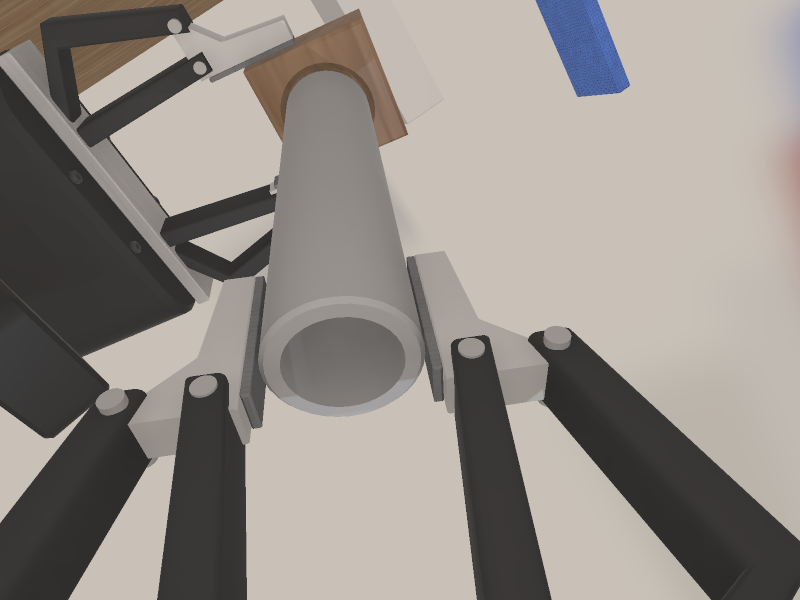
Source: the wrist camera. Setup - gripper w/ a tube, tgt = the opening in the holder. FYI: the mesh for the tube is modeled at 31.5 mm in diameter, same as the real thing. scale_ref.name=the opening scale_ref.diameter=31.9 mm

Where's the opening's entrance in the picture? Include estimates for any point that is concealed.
(328, 111)
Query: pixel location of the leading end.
(328, 113)
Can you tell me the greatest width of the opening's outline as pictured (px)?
85 px
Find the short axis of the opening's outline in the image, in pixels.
81 px
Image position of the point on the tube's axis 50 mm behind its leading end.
(331, 170)
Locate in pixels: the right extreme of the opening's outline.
(369, 110)
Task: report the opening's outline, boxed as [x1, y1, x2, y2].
[286, 68, 369, 151]
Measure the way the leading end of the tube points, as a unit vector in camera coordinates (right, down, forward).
[-0.13, -0.61, 0.78]
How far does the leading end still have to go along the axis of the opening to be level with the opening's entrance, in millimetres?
2.1 mm
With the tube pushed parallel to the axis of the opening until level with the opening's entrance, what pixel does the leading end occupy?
(328, 111)
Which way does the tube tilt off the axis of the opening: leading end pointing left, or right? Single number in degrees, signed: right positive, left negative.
0
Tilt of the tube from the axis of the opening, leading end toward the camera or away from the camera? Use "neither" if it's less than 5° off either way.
neither
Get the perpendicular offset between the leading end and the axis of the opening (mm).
0.0 mm
